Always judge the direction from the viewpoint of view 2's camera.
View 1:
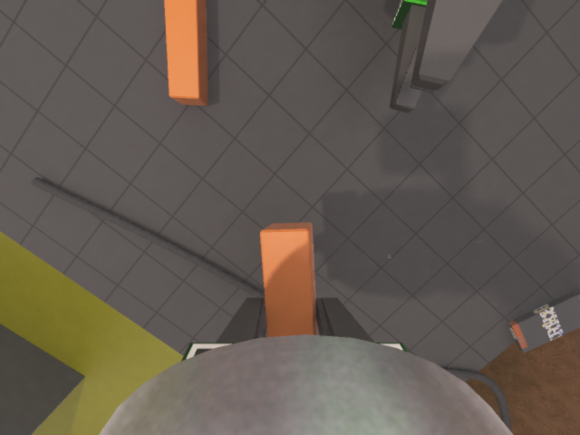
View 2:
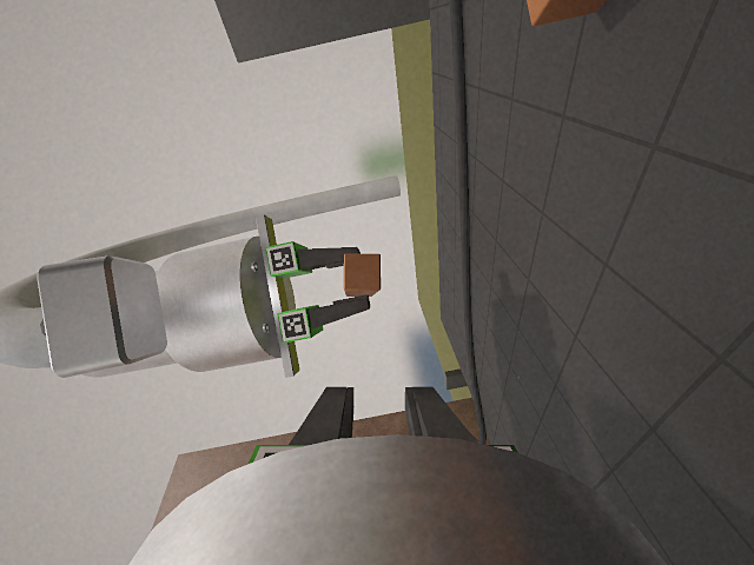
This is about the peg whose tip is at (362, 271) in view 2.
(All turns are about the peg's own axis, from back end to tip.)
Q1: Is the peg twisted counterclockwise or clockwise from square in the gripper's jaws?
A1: clockwise
